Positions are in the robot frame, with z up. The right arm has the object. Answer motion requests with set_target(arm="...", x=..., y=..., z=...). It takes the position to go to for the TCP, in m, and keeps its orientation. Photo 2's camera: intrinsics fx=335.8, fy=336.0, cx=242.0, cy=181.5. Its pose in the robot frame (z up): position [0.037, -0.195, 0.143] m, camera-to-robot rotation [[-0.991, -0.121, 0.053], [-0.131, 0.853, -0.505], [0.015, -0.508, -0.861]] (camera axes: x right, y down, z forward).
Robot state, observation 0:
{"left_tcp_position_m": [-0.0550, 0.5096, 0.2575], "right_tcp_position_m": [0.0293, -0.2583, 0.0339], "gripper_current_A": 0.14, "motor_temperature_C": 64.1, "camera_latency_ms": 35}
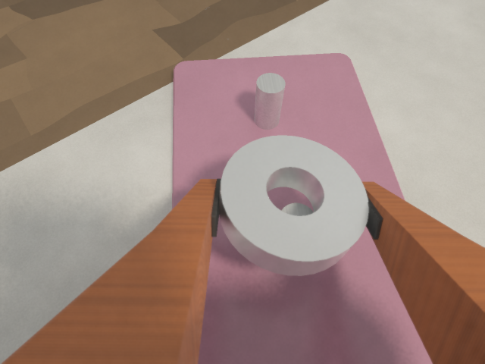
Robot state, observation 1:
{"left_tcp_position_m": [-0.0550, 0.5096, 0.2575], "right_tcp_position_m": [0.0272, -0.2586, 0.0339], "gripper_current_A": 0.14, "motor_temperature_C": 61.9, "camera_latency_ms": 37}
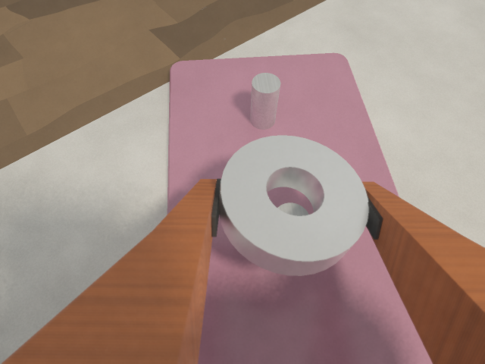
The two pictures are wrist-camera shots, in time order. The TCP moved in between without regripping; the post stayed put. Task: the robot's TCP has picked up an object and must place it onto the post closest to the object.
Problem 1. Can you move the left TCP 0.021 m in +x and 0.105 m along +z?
set_target(arm="left", x=-0.0340, y=0.5096, z=0.3625)

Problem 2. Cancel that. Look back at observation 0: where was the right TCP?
[0.0293, -0.2583, 0.0339]
